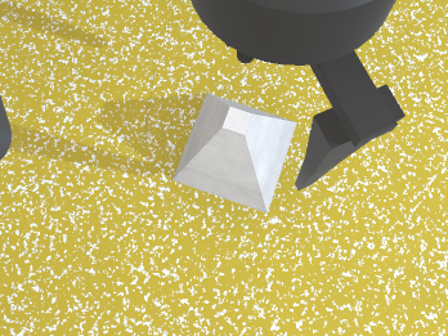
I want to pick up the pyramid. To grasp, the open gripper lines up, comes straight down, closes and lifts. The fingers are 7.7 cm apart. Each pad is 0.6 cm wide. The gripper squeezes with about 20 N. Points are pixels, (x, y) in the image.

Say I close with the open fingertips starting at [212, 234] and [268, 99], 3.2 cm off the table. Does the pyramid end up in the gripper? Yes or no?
Yes
